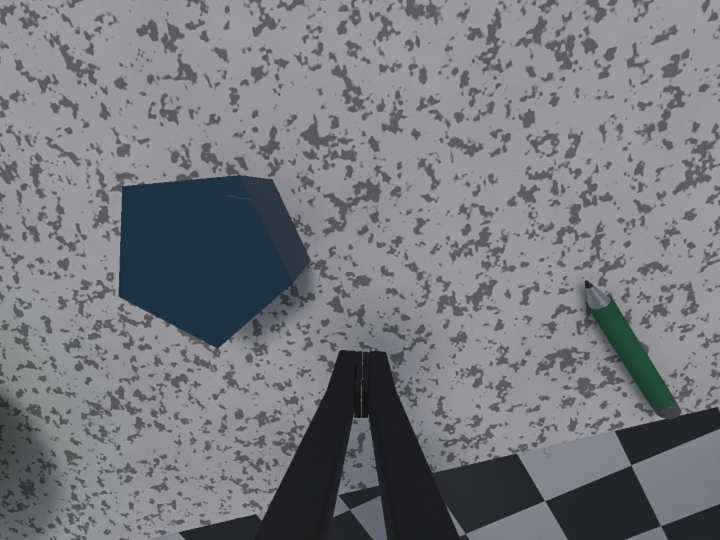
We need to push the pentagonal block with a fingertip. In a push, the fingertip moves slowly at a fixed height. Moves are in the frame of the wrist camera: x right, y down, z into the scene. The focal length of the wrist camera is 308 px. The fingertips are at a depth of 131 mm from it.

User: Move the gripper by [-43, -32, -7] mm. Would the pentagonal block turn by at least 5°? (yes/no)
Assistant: no
